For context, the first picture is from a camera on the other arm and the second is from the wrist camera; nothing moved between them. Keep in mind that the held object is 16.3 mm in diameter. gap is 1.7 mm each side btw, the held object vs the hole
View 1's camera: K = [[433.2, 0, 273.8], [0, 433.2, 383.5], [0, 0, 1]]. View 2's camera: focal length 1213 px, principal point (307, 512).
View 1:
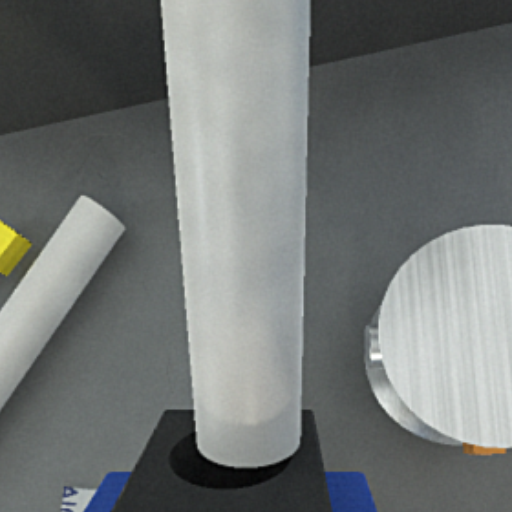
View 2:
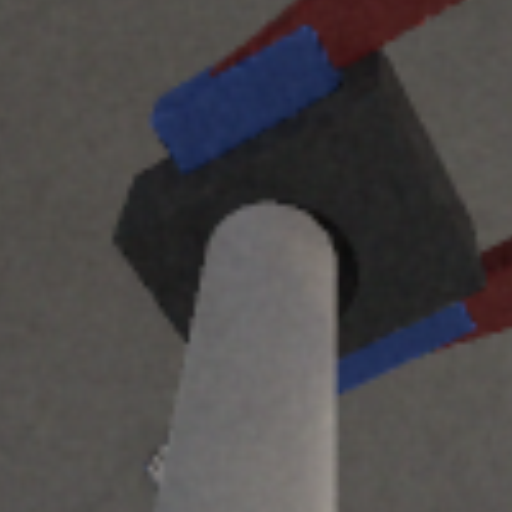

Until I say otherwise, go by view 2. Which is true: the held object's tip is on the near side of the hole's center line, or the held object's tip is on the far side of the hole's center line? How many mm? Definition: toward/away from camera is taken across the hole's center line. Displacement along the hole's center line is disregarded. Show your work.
View 2: leading end at (270, 264), hole at (281, 275)
View 1: leading end at (249, 438), hole at (231, 452)
Let g be the gap along the axis, d the offset away from view 2's camera, and s the offset to the right in view 2
s ≈ -1.6 mm
In view 2 it looks -1.2 mm out along the axis: 0.42 g + 0.91 d + 0.01 s = -1.2
In view 1 it looks 2.0 mm out along the axis: 0.85 g + 0.35 d - 0.39 s = 2.0
Solving: g = 2.7 mm, d = -2.5 mm
=> 2.5 mm to the near side
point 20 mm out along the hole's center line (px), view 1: (225, 332)
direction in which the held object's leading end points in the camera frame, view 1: [0.00, 0.92, 0.38]
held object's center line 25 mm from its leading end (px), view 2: (260, 362)
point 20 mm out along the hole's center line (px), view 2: (275, 349)
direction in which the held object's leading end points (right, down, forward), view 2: [0.02, -0.59, 0.81]
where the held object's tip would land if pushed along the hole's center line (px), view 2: (271, 256)
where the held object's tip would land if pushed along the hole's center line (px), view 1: (249, 452)

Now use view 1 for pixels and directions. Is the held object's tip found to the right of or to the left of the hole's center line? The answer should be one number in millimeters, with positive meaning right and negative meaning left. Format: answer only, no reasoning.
+2.9
